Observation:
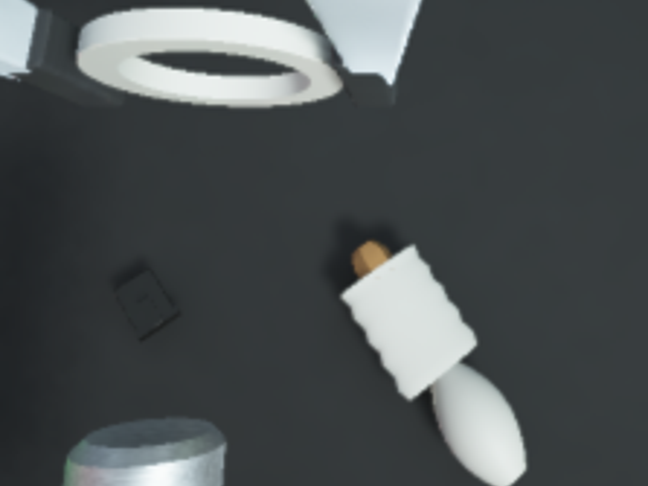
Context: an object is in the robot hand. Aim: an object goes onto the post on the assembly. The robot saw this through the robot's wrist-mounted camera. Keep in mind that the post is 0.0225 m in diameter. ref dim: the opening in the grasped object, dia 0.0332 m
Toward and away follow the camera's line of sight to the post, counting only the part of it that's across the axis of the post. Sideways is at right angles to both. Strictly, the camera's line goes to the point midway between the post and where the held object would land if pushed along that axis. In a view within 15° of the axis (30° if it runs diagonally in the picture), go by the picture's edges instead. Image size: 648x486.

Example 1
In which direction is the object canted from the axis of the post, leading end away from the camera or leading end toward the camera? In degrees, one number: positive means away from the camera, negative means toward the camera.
0
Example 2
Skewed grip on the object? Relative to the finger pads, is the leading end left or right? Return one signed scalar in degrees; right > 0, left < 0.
0
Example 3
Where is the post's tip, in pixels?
(151, 431)
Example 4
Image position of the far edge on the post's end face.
(154, 419)
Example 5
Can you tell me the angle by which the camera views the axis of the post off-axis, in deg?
78
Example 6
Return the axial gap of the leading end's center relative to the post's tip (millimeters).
57.3
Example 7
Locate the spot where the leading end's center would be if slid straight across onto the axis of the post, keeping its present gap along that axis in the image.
(192, 79)
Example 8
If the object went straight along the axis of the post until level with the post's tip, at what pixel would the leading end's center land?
(181, 432)
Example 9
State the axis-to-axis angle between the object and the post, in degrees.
0
